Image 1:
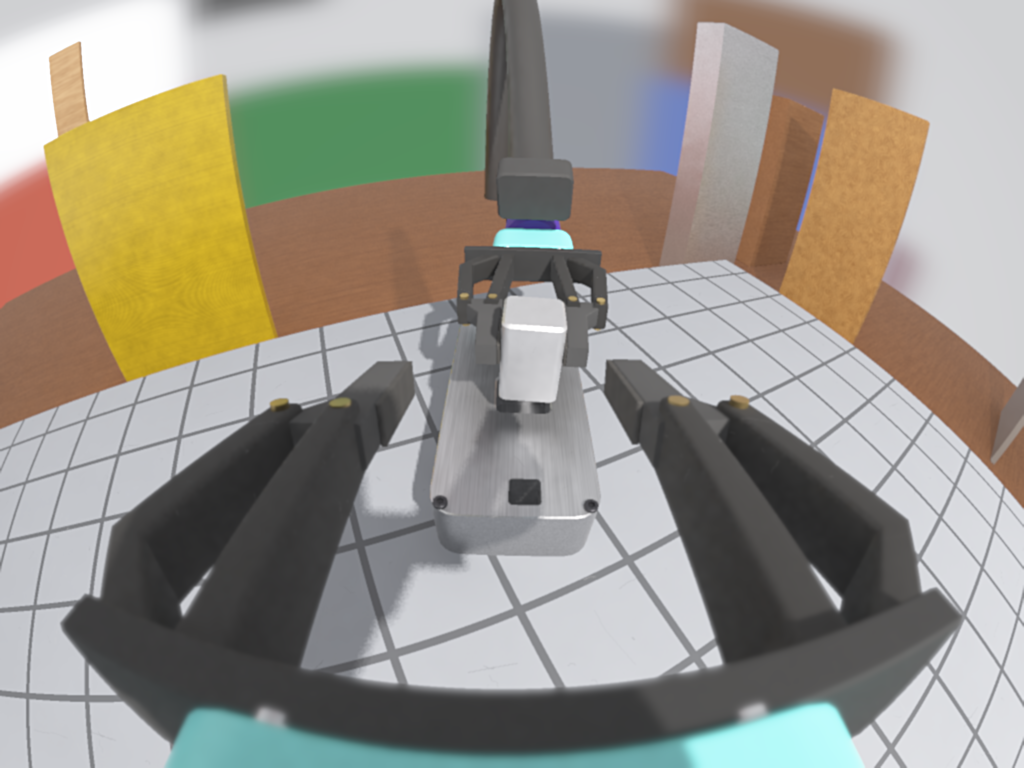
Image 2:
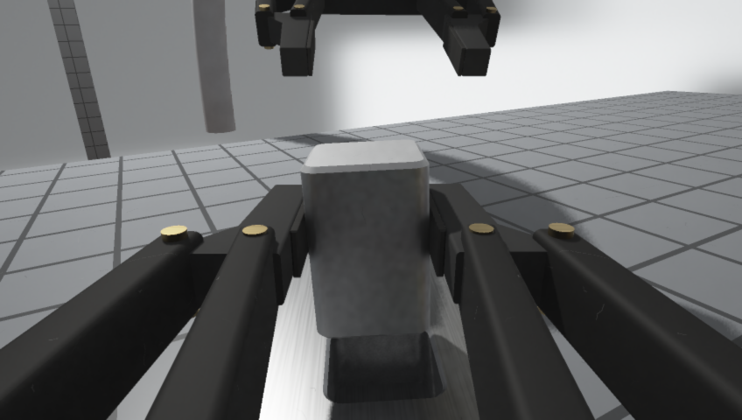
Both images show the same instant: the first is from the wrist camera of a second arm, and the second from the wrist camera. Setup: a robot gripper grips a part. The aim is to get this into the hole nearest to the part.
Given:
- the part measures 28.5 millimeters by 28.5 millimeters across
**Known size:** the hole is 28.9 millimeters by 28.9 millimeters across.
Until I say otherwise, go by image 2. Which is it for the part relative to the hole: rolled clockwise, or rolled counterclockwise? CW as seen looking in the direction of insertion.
Clockwise
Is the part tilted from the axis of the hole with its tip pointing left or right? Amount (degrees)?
Right, 1°
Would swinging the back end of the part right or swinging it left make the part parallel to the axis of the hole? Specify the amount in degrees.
Right, 1°
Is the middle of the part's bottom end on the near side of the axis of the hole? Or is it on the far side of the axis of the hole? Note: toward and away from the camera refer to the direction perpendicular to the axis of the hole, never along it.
Far side
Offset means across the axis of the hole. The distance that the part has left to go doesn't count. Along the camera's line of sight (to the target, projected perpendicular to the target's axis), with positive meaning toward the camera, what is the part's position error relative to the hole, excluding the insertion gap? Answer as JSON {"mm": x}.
{"mm": -6.0}
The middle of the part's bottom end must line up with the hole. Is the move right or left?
Right
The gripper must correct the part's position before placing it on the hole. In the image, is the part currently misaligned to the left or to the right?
To the left
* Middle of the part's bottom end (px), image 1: (527, 383)
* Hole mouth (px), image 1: (522, 393)
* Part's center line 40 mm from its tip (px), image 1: (534, 317)
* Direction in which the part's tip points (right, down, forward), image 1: [-0.05, 0.76, 0.65]
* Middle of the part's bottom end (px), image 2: (373, 307)
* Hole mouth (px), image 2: (382, 358)
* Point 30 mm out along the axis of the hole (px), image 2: (378, 258)
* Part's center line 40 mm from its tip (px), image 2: (365, 165)
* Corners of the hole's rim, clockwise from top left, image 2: (330, 330), (426, 324), (446, 393), (325, 401)
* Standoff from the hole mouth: 12.1 mm
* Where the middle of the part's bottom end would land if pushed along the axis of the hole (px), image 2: (374, 344)
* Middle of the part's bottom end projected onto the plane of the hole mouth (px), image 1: (526, 401)
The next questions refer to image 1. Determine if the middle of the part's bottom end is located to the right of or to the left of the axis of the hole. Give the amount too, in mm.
Right, 2.1 mm
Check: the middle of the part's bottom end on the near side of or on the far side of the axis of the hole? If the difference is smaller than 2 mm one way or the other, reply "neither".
Near side
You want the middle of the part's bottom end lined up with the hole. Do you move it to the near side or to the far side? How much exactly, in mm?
Far side, 6.0 mm
